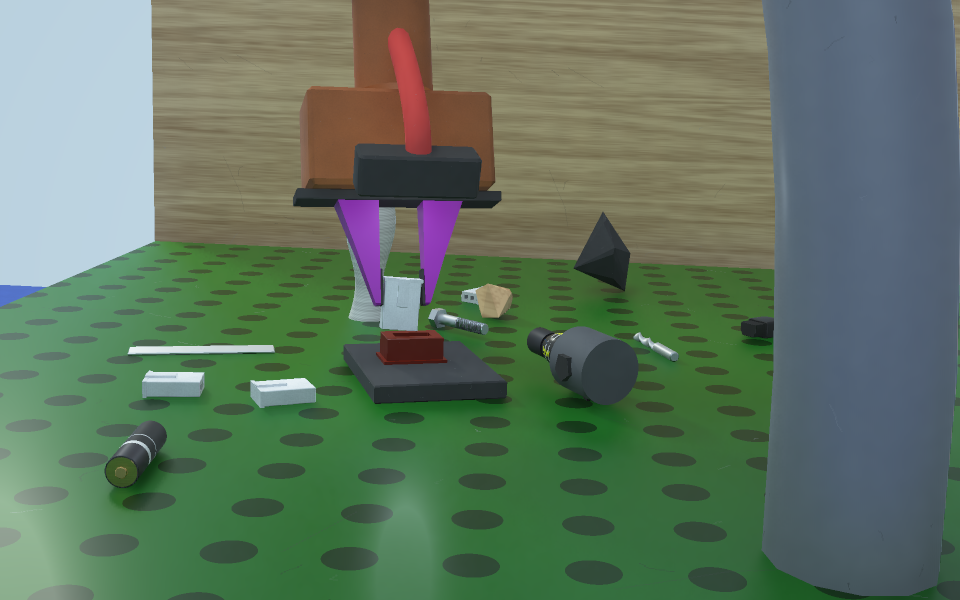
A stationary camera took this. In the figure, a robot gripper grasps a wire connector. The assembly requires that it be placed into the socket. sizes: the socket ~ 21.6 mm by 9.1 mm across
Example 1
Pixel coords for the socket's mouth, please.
(411, 334)

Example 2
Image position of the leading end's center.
(398, 329)

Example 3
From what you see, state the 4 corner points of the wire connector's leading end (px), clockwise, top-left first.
(379, 327), (414, 329), (417, 331), (381, 329)

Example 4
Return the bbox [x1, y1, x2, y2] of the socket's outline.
[392, 332, 431, 336]

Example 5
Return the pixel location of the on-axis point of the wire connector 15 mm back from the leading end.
(400, 303)

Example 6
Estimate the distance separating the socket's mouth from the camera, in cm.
67.4 cm

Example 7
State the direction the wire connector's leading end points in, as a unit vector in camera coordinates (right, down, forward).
[-0.09, 0.99, 0.09]

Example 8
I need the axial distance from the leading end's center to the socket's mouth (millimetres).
4

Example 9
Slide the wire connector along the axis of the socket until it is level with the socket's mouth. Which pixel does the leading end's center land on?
(398, 336)

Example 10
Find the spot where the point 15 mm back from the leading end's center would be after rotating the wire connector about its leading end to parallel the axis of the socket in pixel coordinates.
(398, 303)

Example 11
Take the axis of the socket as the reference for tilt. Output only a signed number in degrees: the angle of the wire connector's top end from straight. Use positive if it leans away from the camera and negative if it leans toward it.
5.5

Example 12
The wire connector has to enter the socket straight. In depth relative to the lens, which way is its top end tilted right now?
Away from the lens

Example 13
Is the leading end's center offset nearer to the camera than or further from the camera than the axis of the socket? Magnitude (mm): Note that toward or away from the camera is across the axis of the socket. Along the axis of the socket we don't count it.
Can't tell exactly from this view: probably between 11 mm nearer and 1 mm further. A closer look or another angle would help.

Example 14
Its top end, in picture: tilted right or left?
right

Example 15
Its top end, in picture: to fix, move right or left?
left

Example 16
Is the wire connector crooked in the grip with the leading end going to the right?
no

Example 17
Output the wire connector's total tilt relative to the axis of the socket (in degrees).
6.5
